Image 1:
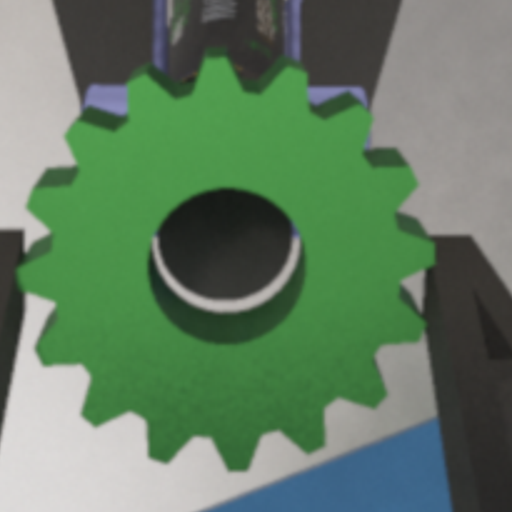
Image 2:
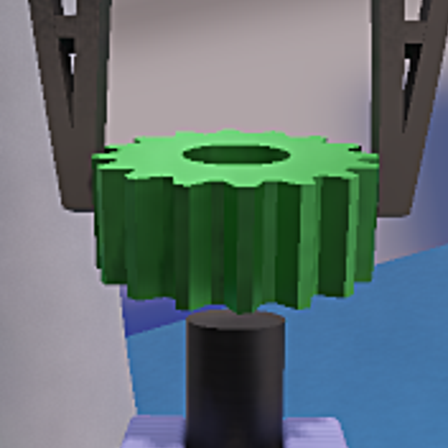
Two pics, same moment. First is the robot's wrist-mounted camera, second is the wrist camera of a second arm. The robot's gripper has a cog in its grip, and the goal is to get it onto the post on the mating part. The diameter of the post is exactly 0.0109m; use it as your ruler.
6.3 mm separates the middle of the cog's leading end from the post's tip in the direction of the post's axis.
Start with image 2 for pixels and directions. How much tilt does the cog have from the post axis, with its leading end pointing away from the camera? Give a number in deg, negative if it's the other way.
10
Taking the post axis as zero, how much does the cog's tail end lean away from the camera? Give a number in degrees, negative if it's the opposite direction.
-10
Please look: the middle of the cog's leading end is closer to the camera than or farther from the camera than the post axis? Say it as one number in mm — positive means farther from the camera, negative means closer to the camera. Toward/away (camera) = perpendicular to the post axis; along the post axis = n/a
-2.0
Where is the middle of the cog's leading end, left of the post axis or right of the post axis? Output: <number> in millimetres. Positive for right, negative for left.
-0.1
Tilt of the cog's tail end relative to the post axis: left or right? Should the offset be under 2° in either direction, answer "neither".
neither
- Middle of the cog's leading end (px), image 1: (226, 239)
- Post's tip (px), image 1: (225, 236)
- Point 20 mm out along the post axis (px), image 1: (223, 330)
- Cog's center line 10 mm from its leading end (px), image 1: (227, 261)
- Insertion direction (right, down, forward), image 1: [-0.06, -0.22, 0.97]
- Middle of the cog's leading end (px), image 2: (235, 264)
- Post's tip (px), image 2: (235, 318)
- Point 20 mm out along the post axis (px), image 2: (238, 134)
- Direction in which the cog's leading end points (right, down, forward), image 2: [-0.01, 0.91, 0.40]
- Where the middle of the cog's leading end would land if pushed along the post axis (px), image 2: (234, 322)
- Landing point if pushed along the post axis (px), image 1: (227, 213)
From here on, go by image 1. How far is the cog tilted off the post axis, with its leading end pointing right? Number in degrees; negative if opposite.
0
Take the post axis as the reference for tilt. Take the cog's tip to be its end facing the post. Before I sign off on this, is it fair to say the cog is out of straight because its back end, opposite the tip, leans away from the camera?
No
